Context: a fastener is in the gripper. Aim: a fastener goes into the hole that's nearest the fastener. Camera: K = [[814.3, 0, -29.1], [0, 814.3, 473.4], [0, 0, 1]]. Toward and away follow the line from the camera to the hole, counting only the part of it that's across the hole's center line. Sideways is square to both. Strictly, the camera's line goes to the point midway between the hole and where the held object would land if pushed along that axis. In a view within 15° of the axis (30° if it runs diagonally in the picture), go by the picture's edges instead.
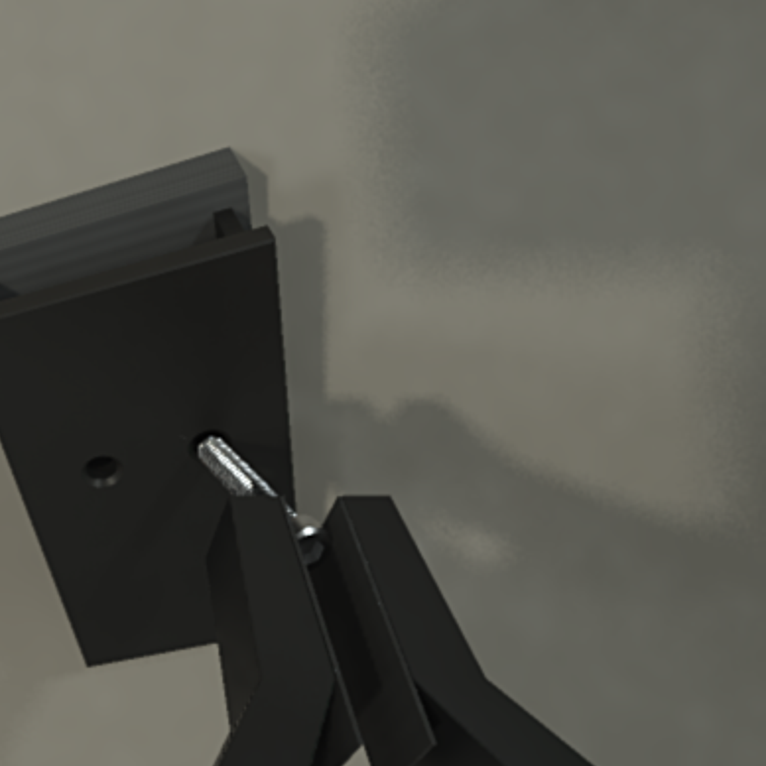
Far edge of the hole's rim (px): [213, 457]
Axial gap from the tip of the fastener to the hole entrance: 0.8 mm
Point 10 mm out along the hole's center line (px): [223, 484]
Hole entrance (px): [209, 446]
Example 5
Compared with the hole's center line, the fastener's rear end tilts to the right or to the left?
Right
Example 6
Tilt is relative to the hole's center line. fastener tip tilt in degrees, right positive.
-14
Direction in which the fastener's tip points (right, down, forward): [-0.18, -0.48, 0.86]
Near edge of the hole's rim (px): [205, 434]
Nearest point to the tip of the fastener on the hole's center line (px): [210, 449]
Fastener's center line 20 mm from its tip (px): [266, 507]
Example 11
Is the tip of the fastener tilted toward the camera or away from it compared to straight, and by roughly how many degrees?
Away from the camera, 7°
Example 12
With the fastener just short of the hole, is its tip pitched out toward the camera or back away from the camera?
Back away from the camera
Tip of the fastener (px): [210, 449]
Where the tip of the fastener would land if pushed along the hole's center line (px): [209, 446]
